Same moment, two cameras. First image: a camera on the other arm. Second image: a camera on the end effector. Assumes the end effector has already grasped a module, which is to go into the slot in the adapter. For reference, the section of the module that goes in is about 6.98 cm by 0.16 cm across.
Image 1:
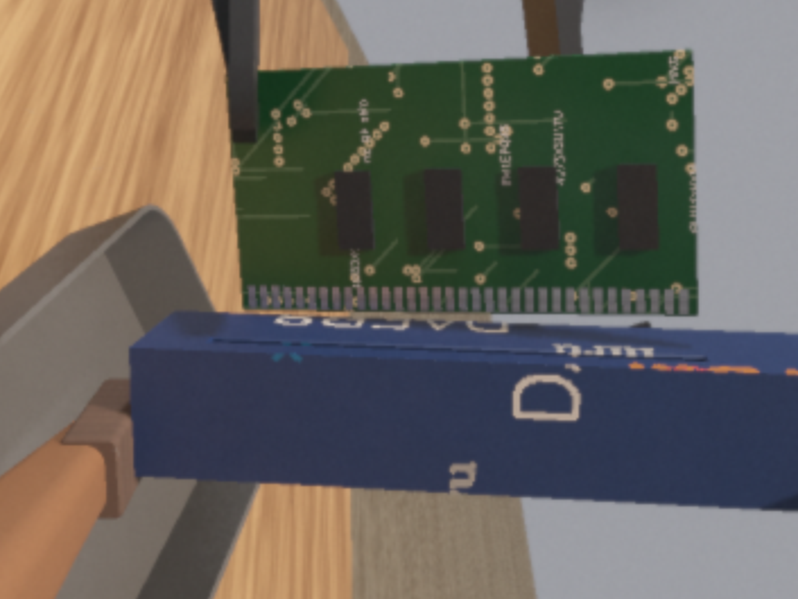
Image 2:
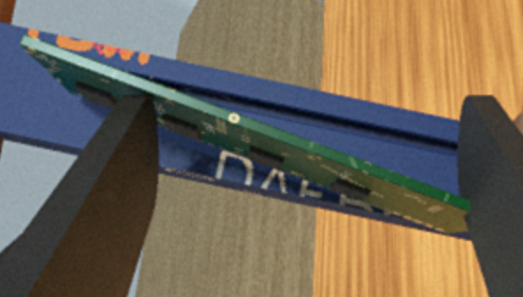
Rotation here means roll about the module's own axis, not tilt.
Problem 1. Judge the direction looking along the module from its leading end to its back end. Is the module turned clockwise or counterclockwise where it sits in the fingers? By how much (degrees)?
Counterclockwise, 20°
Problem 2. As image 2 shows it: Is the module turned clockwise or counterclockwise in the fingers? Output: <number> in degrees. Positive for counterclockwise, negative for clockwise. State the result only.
-20
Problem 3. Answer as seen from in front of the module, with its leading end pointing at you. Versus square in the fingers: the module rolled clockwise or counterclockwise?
Counterclockwise
